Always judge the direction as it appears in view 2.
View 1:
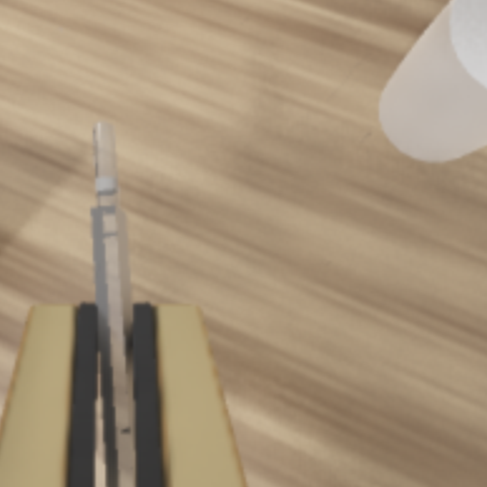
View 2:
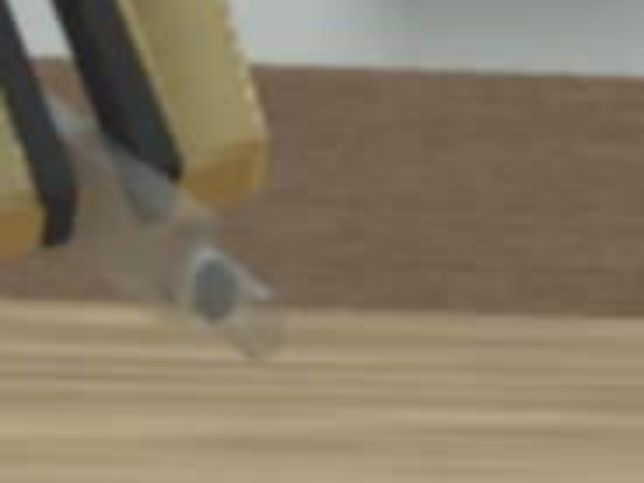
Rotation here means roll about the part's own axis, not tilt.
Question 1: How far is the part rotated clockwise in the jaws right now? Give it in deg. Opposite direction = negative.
13
